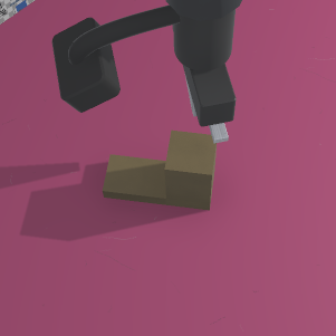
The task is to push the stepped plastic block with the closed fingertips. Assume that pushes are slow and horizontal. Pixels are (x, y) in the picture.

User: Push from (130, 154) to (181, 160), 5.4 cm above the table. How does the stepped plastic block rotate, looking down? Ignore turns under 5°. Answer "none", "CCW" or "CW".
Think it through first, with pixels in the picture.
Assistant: In the picture, it goes mostly right.
The center of mass is at (178, 173). Projected to the push's height, it's at (178, 160).
The push's line passes through the center of mass.
Pushing right, through the center of mass, slides it with almost no turn.
Answer: none
